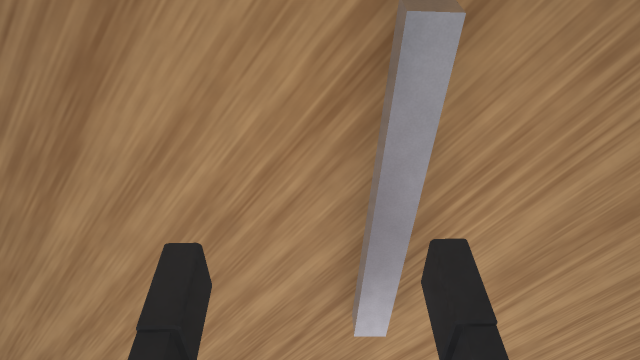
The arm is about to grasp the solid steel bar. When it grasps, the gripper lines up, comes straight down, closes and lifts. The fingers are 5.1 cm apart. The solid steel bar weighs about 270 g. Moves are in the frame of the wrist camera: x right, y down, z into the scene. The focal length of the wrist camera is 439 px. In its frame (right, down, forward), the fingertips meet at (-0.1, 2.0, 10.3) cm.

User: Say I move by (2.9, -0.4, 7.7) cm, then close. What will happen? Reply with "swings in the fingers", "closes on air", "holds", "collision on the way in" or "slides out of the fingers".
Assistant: holds
